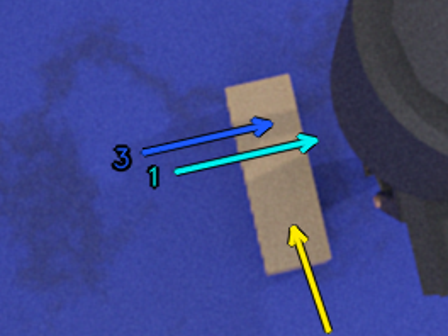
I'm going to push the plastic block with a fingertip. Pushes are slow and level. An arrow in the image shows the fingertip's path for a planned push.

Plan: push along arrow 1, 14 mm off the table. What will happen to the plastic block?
It slides, and turns clockwise by about 55° (seen from above).
